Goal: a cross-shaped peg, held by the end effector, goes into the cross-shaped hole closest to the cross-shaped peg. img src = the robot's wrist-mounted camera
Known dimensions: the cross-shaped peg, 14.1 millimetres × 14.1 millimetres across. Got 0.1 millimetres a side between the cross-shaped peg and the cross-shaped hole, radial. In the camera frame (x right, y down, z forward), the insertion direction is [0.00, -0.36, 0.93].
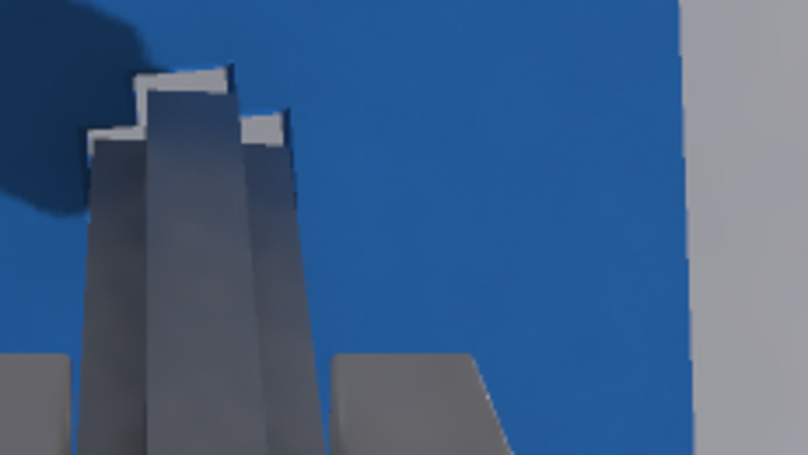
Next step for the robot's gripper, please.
Turn the cross-shaped peg 7° anticlockwise, as seen from its rear end. Then slide it straight in.
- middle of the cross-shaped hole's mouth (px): (187,168)
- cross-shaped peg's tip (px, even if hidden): (188,180)
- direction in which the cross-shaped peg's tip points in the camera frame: [0.00, -0.39, 0.92]
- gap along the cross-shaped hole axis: 3 mm
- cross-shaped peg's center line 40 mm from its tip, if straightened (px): (194,378)
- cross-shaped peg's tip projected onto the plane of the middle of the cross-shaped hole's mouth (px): (188,169)
